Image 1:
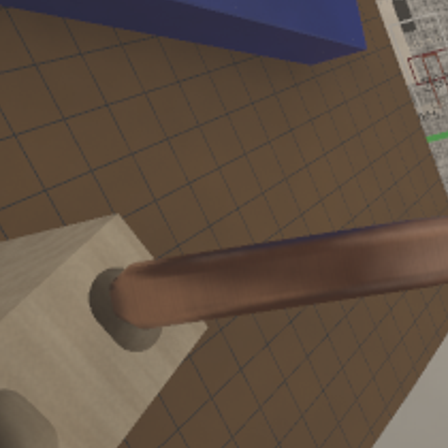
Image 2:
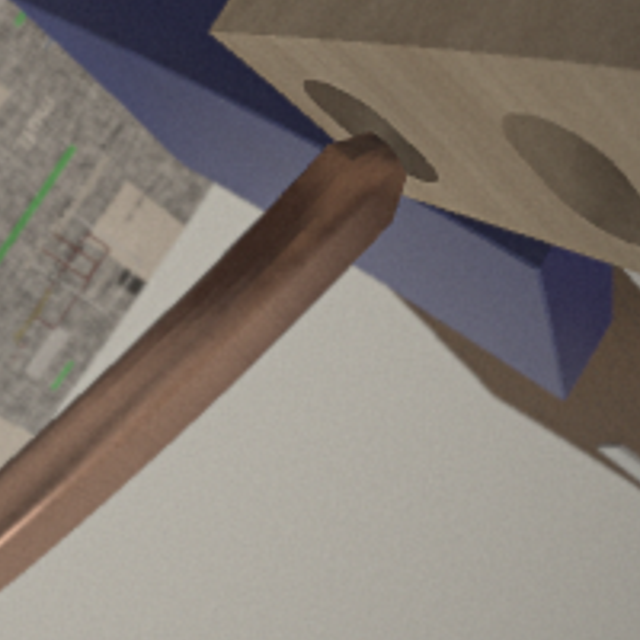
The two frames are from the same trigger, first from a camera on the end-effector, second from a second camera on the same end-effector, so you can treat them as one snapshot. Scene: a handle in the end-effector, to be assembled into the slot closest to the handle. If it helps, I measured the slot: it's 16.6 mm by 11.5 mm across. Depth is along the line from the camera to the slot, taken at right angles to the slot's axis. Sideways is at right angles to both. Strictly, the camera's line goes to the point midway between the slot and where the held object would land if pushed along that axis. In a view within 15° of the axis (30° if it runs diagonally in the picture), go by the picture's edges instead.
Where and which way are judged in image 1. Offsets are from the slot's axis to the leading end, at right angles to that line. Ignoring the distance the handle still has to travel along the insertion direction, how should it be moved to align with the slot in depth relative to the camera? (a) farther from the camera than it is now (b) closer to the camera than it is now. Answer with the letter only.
a
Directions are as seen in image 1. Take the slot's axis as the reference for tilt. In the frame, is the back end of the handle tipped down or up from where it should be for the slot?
down
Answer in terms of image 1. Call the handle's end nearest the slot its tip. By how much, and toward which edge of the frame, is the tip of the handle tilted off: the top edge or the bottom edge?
3° toward the top edge
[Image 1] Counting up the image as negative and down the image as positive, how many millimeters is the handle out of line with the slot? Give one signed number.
-2 mm
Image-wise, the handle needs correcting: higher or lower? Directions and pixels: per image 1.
Lower
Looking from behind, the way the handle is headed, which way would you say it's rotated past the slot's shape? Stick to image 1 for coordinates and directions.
Clockwise.
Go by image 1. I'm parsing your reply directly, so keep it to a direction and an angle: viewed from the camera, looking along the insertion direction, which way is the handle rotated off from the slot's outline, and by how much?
clockwise 28°
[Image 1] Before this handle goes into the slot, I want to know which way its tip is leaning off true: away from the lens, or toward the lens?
Toward the lens
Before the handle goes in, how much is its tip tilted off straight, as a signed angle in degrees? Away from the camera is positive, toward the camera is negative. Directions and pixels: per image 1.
-11°
